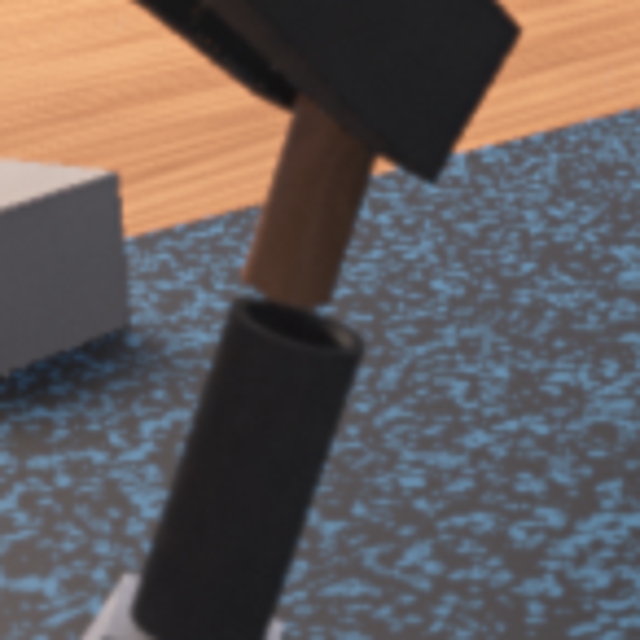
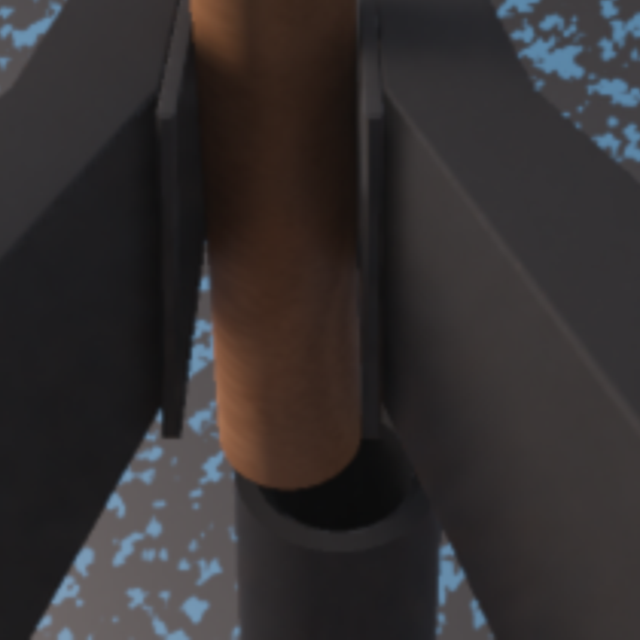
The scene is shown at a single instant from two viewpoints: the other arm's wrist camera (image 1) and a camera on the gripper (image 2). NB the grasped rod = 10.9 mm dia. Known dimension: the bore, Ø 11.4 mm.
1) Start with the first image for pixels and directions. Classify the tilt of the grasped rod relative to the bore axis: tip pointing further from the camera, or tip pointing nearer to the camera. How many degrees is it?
1° nearer
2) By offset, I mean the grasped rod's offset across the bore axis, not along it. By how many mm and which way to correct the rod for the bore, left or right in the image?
3 mm right
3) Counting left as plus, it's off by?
3 mm
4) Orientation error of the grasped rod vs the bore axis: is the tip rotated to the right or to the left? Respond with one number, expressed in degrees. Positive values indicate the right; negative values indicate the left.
+1
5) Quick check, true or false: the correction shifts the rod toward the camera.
True
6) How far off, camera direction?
3 mm too far from the camera.
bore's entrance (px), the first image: (298, 325)
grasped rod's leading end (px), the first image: (285, 289)
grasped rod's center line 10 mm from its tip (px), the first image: (311, 208)
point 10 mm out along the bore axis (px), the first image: (325, 244)
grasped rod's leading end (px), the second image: (290, 430)
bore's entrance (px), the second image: (338, 462)
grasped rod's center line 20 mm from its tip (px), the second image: (283, 244)
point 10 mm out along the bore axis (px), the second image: (339, 374)
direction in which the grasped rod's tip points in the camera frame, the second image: [0.02, 0.83, 0.56]
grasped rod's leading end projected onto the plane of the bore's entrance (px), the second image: (290, 453)
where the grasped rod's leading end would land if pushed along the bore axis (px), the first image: (278, 311)
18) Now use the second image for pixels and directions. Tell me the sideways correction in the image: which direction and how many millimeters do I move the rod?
Right, 4 mm
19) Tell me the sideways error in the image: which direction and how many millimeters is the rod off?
Left, 4 mm
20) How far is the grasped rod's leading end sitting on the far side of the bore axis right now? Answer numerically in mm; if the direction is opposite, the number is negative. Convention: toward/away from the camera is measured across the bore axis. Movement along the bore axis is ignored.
+1
